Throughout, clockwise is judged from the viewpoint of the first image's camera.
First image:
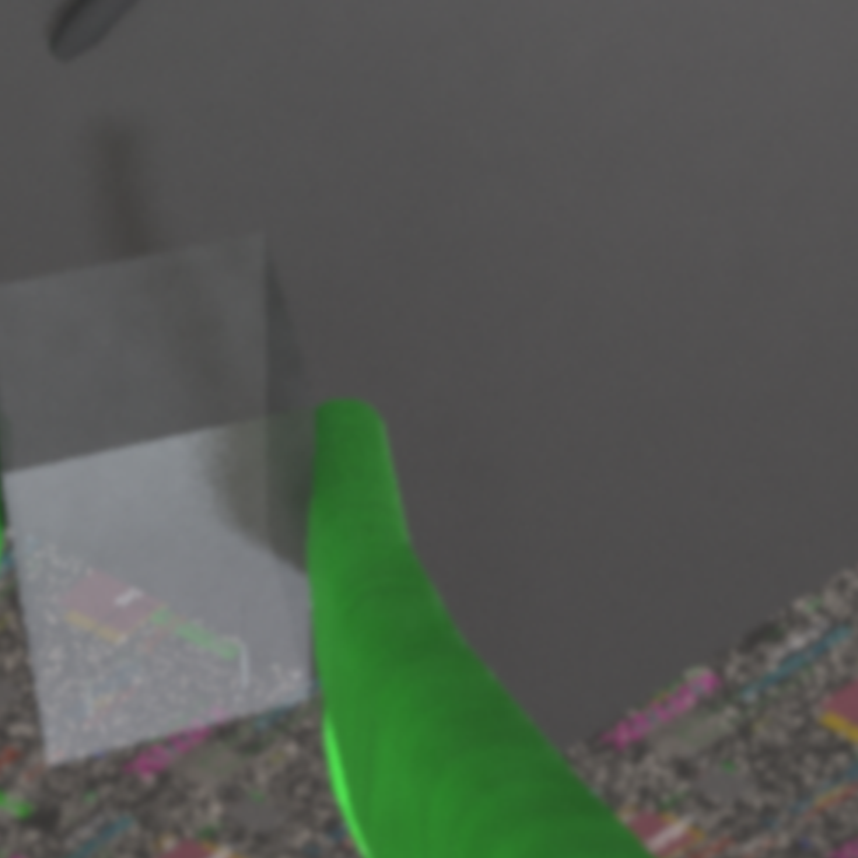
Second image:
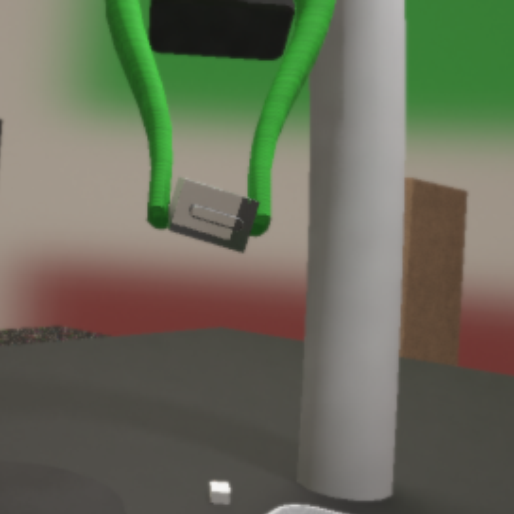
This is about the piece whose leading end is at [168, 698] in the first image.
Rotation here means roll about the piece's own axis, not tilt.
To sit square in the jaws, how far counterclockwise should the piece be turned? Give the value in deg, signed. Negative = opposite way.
-12.6
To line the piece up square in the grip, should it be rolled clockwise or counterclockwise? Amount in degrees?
Clockwise, 12.6 degrees
